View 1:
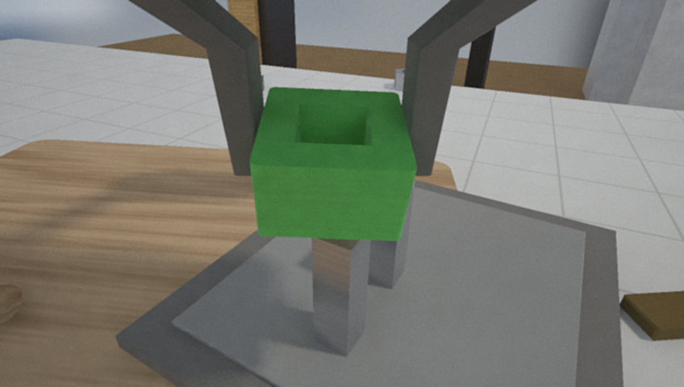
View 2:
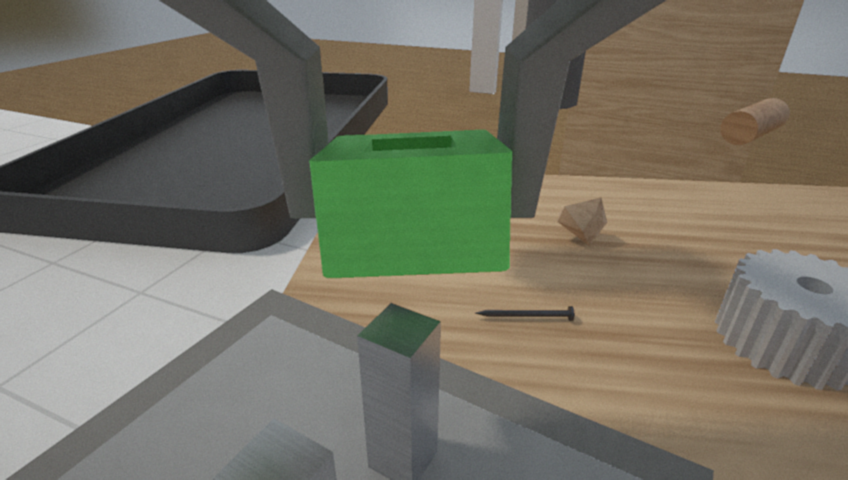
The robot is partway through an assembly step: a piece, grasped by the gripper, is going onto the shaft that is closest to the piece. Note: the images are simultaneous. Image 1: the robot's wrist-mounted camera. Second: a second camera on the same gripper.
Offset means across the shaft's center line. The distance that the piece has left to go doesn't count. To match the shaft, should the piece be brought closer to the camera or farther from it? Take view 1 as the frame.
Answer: Farther
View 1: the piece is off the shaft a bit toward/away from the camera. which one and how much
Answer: toward, 5.7 mm
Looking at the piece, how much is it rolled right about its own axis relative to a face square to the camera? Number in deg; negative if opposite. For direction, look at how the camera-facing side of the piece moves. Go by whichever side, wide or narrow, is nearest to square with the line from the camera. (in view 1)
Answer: +1.5
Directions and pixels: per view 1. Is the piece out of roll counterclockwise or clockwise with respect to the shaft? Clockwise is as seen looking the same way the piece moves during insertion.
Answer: Counterclockwise
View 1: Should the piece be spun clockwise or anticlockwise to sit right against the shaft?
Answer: clockwise
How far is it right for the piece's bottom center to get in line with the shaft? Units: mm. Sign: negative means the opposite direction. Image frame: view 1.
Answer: +3.1
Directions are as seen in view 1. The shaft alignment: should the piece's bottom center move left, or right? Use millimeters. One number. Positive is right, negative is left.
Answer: +3.1
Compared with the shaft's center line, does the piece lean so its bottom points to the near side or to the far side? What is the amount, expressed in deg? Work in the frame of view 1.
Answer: 11.8° to the far side
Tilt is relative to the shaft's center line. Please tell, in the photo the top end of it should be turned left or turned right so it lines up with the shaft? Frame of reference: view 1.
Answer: left
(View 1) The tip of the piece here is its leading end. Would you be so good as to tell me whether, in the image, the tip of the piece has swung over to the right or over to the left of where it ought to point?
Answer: It has swung 2.4° over to the left.
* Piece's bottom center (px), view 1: (330, 192)
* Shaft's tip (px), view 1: (341, 232)
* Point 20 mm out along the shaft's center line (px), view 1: (343, 164)
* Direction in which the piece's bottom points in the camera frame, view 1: [-0.05, 0.75, 0.66]
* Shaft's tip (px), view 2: (399, 328)
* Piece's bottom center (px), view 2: (415, 244)
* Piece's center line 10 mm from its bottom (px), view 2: (413, 191)
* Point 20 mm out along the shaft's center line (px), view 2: (397, 238)
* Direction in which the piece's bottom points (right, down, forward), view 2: [0.05, 0.95, 0.32]
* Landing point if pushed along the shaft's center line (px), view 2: (416, 309)
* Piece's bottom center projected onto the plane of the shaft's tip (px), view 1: (330, 244)
